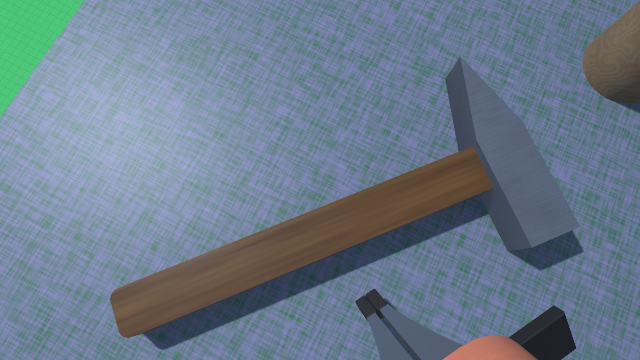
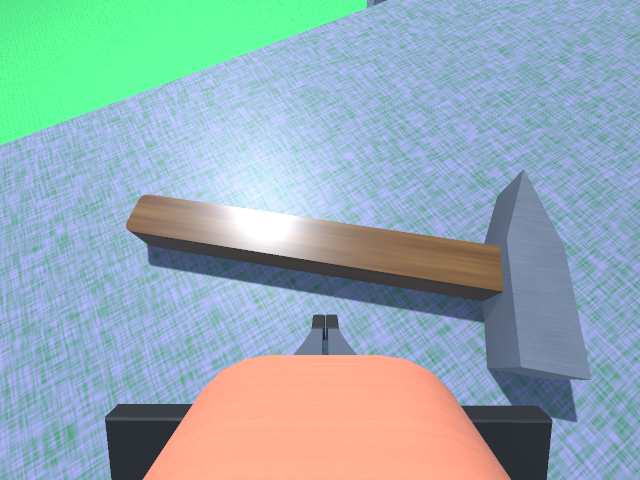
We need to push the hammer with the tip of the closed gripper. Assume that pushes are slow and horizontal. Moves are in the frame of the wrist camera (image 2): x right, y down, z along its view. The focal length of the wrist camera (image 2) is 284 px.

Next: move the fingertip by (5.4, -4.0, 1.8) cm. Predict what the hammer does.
It slides, and turns clockwise by about 20° (seen from above).

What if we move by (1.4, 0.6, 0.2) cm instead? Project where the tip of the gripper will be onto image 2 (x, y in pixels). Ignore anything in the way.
(349, 330)

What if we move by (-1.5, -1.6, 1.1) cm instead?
(300, 288)

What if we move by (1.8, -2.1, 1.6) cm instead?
(353, 278)

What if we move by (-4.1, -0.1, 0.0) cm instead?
(252, 318)

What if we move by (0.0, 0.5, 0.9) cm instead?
(324, 324)
